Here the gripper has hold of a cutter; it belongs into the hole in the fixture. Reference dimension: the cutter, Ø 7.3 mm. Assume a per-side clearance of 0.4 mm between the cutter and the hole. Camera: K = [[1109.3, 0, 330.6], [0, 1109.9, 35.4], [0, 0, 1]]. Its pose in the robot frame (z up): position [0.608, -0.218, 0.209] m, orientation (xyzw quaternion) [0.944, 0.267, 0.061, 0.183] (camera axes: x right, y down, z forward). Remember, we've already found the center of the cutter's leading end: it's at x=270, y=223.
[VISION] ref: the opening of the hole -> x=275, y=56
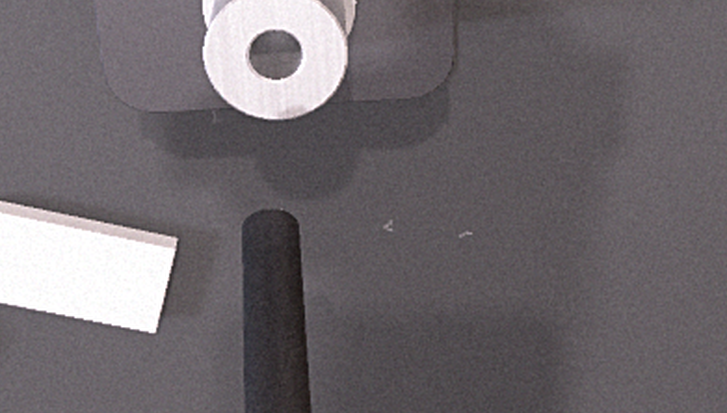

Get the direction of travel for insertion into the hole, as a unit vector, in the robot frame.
[0.00, 0.00, -1.00]

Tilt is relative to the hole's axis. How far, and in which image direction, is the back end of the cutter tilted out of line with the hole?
4° to the right

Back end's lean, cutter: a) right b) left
a

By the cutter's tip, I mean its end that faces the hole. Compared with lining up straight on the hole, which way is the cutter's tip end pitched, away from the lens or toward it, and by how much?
Toward the lens, 17°

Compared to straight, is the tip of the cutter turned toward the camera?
Yes

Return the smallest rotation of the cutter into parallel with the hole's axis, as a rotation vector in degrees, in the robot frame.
[-13, -12, 0]

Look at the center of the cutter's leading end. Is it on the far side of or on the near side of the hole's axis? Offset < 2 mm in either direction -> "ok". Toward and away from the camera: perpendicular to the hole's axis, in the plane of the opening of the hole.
far side

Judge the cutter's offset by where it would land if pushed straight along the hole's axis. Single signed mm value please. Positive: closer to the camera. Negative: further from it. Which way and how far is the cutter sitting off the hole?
-9.4

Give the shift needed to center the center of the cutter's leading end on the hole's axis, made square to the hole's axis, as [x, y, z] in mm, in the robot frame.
[-5.0, 8.0, 0.0]

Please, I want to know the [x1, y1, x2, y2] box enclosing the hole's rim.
[248, 31, 302, 81]

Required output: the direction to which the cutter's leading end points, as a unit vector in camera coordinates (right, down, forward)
[-0.07, -0.64, 0.76]

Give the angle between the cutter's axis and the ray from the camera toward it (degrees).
49°

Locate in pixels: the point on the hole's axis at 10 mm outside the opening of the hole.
x=273, y=84

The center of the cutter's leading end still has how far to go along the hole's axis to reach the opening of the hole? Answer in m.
0.0322 m

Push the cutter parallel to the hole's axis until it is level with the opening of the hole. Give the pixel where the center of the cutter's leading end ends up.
x=277, y=112

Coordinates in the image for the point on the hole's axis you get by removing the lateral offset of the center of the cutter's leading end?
x=268, y=158

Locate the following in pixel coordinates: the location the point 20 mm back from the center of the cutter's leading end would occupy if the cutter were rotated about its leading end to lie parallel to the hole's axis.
x=264, y=319
